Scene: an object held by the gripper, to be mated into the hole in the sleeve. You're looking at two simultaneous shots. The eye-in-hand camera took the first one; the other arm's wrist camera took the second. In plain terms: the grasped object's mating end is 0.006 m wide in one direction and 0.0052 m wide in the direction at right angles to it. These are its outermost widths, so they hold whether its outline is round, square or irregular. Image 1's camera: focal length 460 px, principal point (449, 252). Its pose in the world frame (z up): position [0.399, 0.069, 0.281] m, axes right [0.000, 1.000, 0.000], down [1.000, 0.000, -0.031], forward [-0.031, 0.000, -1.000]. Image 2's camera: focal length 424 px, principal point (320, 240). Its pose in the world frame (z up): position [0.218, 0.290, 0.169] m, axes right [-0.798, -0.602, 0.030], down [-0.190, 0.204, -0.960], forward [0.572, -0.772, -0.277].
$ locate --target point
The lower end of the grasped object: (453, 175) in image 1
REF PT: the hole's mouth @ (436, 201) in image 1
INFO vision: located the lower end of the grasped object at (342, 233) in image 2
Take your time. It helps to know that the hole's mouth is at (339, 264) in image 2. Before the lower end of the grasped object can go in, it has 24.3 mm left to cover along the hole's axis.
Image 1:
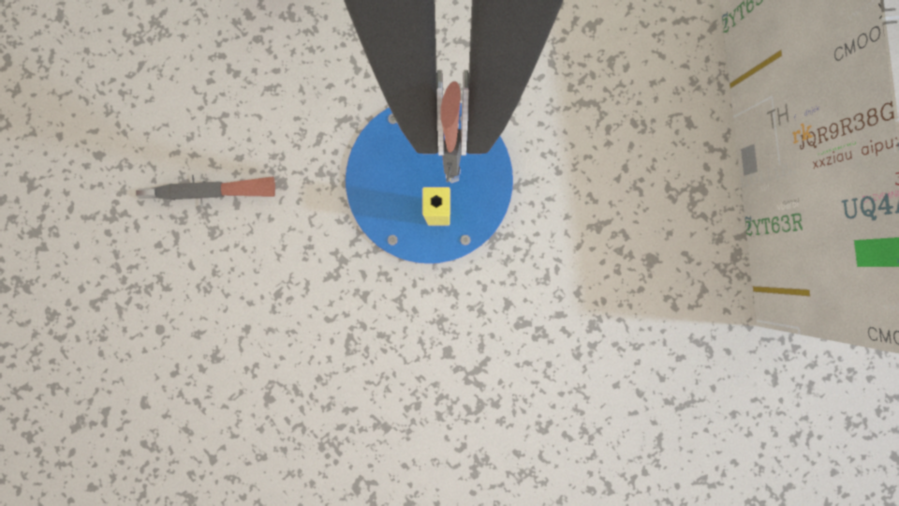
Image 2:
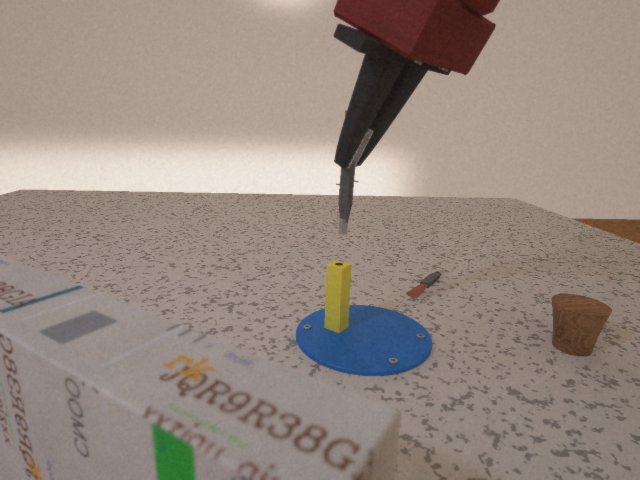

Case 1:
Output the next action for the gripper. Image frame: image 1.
Twist the object 11° counterclockwise, as seen from its rear end. Shift the object 7 mm left and 7 mm down in the image. Then push it straight in.
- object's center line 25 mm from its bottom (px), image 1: (452, 159)
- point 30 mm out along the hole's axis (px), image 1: (434, 190)
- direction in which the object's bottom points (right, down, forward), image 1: [0.02, 0.06, 1.00]
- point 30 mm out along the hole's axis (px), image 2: (341, 221)
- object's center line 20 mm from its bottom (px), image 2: (345, 203)
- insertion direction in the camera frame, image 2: [-0.03, 0.96, 0.28]
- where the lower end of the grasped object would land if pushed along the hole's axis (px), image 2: (341, 269)
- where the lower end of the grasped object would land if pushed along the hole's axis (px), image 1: (452, 186)
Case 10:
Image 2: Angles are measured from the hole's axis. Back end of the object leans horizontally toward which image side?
Right
